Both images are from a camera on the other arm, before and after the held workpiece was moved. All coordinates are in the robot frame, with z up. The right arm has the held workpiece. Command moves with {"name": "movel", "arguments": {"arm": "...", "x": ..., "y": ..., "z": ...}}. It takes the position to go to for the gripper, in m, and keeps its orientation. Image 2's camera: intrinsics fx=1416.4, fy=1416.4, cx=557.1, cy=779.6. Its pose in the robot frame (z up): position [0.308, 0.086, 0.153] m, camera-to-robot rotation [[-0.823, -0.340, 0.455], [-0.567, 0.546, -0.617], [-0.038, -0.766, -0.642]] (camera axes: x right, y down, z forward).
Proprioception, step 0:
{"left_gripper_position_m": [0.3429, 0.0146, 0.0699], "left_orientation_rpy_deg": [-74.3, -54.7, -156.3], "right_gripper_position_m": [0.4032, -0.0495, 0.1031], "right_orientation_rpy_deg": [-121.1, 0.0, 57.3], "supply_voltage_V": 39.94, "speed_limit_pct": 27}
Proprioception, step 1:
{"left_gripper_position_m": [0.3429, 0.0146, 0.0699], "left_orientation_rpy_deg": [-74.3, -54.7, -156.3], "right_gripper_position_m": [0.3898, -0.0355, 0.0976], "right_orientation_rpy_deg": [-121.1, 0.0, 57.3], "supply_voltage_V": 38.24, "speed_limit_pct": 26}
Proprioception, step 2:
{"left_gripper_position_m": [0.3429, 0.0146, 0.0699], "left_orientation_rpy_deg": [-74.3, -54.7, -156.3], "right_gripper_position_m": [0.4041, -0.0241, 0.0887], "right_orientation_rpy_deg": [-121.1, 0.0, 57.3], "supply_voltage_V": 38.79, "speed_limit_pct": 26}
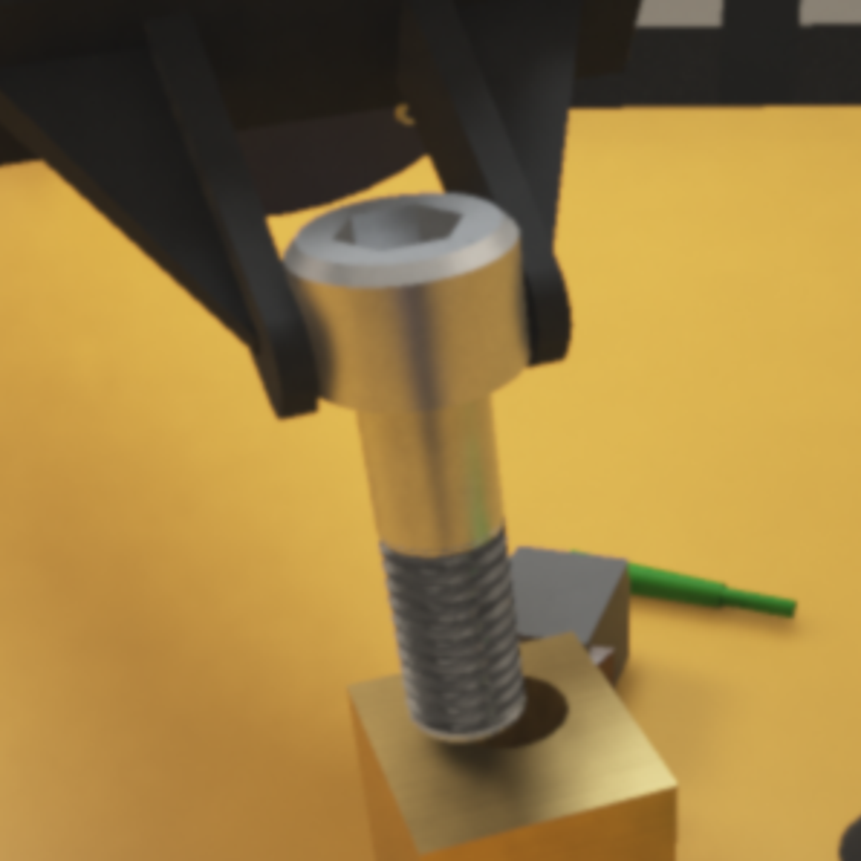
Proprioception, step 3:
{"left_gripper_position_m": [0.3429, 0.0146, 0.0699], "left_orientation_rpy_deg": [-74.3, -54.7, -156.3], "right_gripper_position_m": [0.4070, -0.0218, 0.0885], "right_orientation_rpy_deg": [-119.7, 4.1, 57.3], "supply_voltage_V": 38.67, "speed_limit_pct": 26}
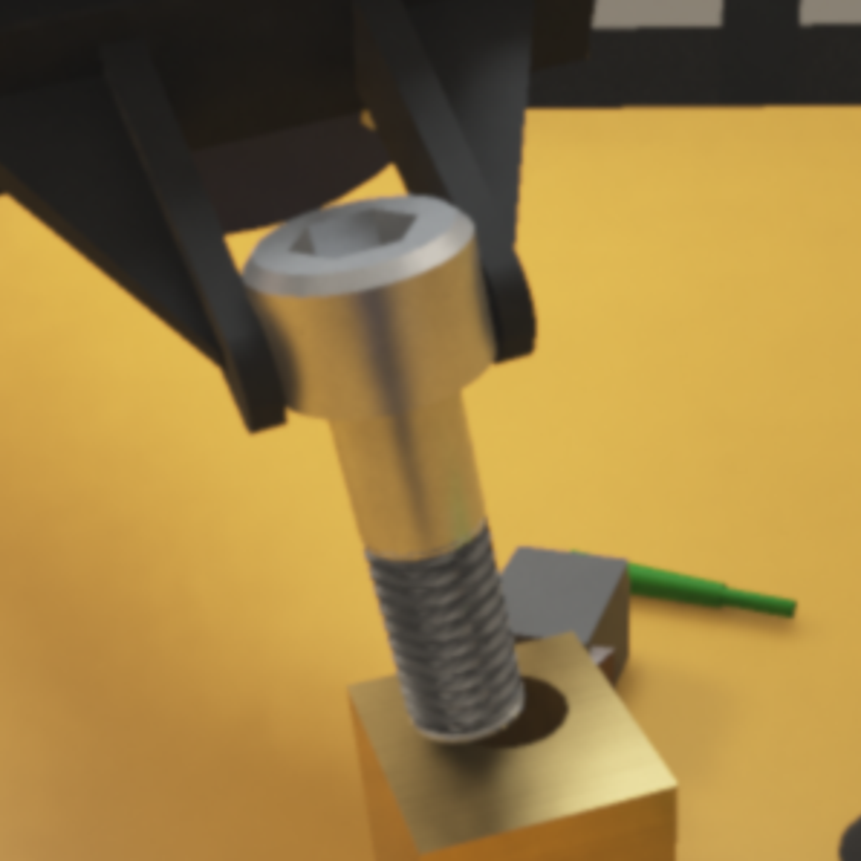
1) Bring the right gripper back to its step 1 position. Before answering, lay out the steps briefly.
Now at [0.4070, -0.0218, 0.0885]
Move by [-0.0172, -0.0137, 0.0091]
x: 0.4070 - 0.0172 = 0.3898
y: -0.0218 - 0.0137 = -0.0355
z: 0.0885 + 0.0091 = 0.0976
=> {"name": "movel", "arguments": {"arm": "right", "x": 0.3898, "y": -0.0355, "z": 0.0976}}
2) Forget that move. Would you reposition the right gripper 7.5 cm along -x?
{"name": "movel", "arguments": {"arm": "right", "x": 0.3320, "y": -0.0218, "z": 0.0885}}
